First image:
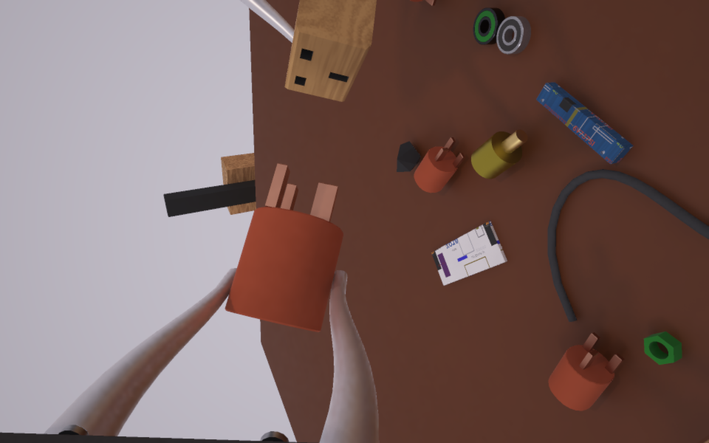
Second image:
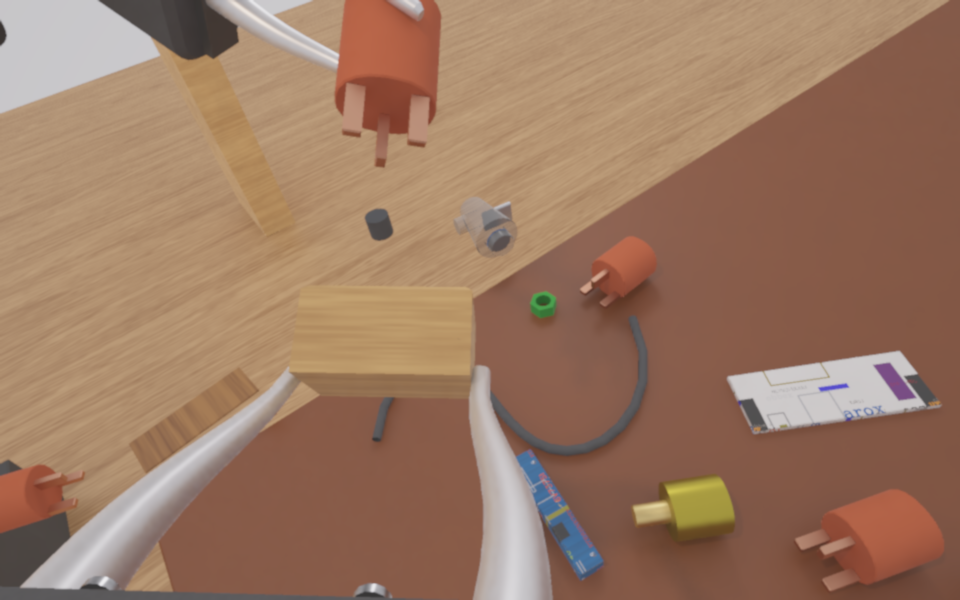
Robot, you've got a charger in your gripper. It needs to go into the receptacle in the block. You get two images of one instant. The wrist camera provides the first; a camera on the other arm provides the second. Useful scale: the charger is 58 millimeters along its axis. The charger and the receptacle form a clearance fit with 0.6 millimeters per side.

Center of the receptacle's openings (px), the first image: (323, 73)
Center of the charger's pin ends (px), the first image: (311, 181)
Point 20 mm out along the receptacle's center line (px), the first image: (317, 111)
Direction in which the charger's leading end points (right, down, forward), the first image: [0.22, -0.94, 0.25]
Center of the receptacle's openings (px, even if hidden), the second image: (401, 304)
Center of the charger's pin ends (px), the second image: (382, 152)
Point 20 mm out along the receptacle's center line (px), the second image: (405, 247)
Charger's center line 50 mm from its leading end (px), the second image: (391, 33)
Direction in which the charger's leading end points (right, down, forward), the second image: [-0.03, 0.97, -0.25]
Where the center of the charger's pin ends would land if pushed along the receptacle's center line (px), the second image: (366, 303)
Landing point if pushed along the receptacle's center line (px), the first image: (328, 60)

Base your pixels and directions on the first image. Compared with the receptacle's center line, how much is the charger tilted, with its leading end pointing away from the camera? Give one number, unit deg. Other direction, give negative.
0

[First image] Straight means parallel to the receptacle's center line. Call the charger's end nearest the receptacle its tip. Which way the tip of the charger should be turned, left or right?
It should be turned to the left.

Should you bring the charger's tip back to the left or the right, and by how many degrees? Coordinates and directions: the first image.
The left, 7°

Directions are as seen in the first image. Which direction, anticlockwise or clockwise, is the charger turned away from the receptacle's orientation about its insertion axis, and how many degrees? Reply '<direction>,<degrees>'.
anticlockwise,16

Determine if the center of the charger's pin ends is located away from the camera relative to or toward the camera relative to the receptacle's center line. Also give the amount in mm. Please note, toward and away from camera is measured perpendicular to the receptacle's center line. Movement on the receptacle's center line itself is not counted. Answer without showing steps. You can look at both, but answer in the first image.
Toward, 11.0 mm

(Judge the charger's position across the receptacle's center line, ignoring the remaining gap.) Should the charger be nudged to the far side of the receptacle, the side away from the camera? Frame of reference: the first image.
Yes

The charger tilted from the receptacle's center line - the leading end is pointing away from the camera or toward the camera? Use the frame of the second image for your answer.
Away
